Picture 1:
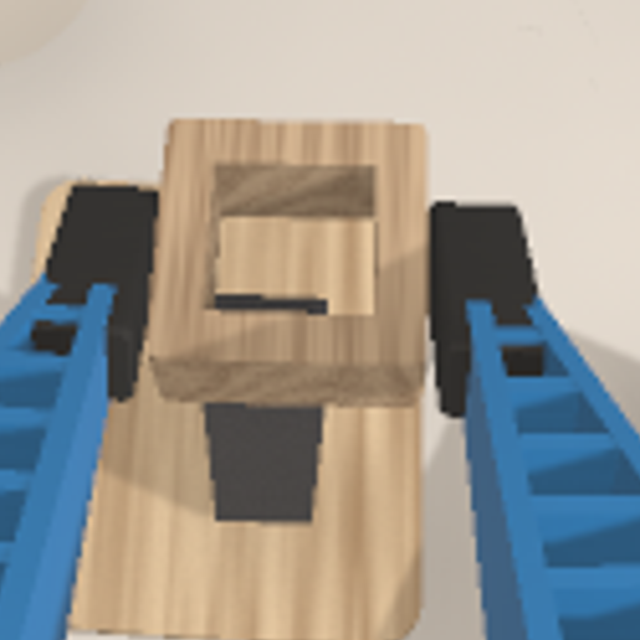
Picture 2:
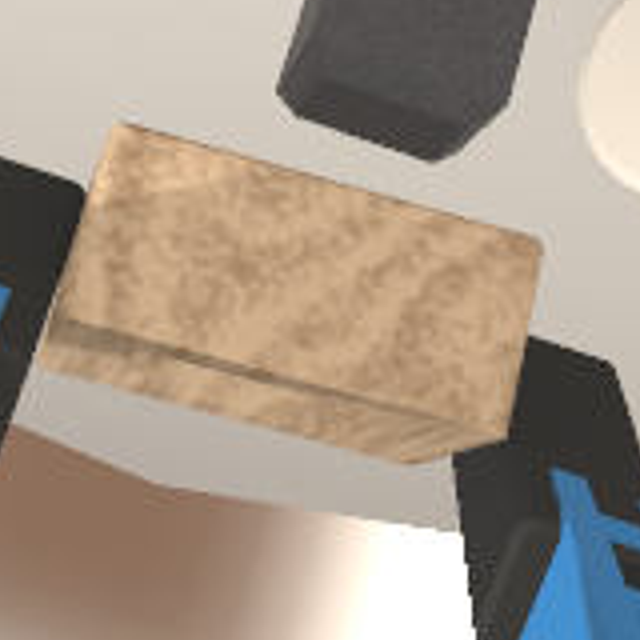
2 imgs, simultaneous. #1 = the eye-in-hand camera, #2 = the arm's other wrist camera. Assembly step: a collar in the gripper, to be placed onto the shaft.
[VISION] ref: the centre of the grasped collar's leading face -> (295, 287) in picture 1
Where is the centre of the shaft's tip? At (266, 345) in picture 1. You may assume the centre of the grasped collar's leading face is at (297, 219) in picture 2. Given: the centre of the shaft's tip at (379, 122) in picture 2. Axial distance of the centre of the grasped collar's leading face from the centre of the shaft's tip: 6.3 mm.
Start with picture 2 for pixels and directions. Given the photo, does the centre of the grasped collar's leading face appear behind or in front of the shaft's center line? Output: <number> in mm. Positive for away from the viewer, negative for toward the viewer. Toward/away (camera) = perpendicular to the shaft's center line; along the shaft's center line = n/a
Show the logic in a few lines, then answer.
Picture 2: leading end at (297, 219), shaft at (379, 122)
Picture 1: leading end at (295, 287), shaft at (266, 345)
Let g be the gap along the axis, d the offset away from picture 2's camera, and s the offset to the right in picture 2
s ≈ -3.1 mm
In picture 2 it looks 7.0 mm out along the axis: 0.95 g + 0.3 d = 7.0
In picture 1 it looks 5.7 mm out along the axis: 0.36 g + 0.93 d - 0.07 s = 5.7
Solving: g = 6.3 mm, d = 3.5 mm
So: +3.5
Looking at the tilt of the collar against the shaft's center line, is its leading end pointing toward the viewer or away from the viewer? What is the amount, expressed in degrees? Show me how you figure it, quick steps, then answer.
Leading end at (297, 219)
10 mm back along its center line: (256, 383)
If it were straight, that would be at (248, 380)
The difference has a component of 1.2 px away from the viewer
At about 2.97 px/mm, that's 1.2 / 2.97 = 0.4 mm
Its tail end leans asin(0.4 / 10) = 2° that way, so its leading end points toward the viewer
So: toward, 2 degrees
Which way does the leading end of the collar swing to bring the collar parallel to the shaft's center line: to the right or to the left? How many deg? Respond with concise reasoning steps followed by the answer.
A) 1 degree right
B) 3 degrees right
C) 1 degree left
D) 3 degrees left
Leading end at (297, 219)
10 mm back along its center line: (256, 383)
If it were straight, that would be at (248, 380)
The difference has a component of 8.6 px to the right
At about 17.02 px/mm, that's 8.6 / 17.02 = 0.5 mm
Its tail end leans asin(0.5 / 10) = 3° that way, so its leading end points to the left
So: B
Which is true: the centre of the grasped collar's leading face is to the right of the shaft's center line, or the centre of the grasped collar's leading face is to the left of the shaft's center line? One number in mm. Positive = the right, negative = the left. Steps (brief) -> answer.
Leading end at (297, 219), shaft at (379, 122)
Gap along the axis ≈ 6.3 mm
Pushed straight on, it lands at (327, 123)
Its miss has a component of 50.1 px to the left
Scale that way ≈ 16.31 px/mm
Offset = 50.1 / 16.31 = 3.1 mm
So: -3.1
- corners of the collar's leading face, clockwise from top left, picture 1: (178, 173), (422, 179), (423, 408), (158, 401)
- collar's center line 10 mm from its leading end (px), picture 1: (291, 241)
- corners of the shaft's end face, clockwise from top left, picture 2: (323, 77), (468, 127), (432, 163), (296, 116)
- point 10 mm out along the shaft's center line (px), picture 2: (333, 280)
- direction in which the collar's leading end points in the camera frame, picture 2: [0.22, -0.89, 0.39]
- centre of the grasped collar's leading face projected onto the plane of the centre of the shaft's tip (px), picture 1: (294, 311)
